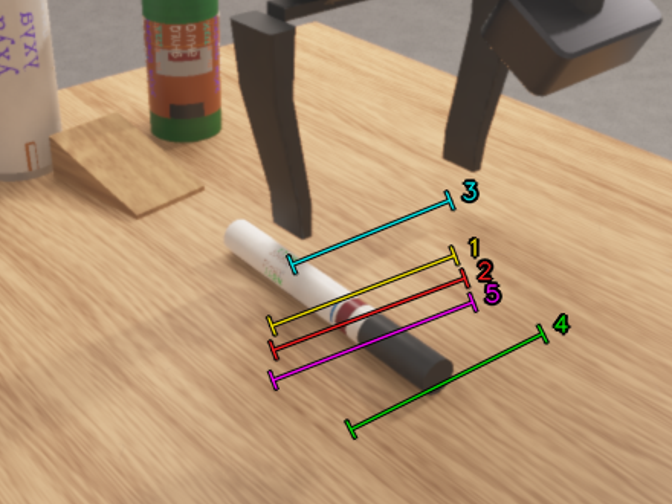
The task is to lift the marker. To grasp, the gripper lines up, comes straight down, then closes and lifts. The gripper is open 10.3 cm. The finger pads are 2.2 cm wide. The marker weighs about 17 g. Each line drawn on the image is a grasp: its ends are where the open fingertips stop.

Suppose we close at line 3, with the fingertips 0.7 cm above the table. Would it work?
No.
